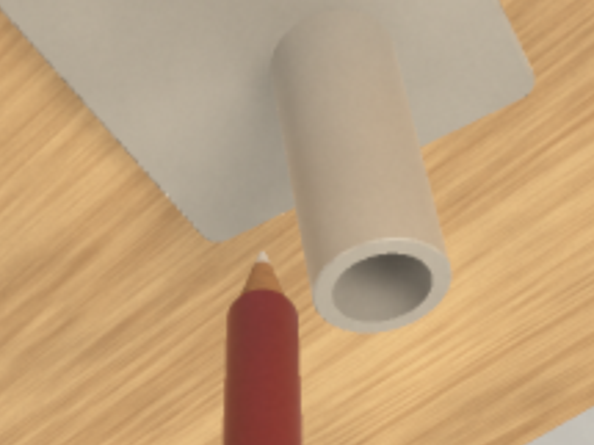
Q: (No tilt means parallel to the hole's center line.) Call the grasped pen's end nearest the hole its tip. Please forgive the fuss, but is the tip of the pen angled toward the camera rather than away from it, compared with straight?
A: No
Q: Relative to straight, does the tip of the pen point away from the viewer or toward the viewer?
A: away
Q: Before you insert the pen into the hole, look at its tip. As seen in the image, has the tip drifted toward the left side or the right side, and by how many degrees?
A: The right side, 4 degrees
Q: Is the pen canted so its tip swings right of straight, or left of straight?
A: Right
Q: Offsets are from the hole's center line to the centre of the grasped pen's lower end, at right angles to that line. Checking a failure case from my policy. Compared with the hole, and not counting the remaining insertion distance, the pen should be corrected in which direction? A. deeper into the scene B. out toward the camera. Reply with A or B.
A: A
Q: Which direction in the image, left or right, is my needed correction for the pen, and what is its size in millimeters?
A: Right, 18.4 mm
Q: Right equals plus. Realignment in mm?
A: 18.4 mm
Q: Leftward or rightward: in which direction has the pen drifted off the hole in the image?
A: Leftward
